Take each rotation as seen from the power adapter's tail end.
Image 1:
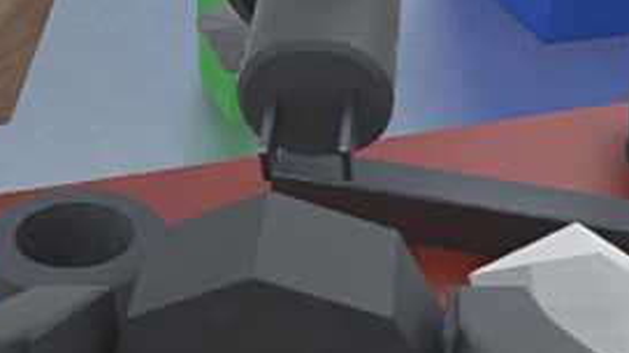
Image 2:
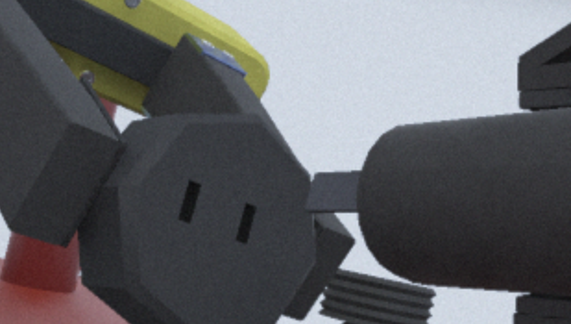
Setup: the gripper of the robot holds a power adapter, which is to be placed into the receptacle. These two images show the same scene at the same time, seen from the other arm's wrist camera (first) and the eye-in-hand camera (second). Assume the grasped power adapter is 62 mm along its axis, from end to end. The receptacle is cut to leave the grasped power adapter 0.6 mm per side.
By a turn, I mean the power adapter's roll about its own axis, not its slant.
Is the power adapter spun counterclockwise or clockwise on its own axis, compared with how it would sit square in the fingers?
clockwise
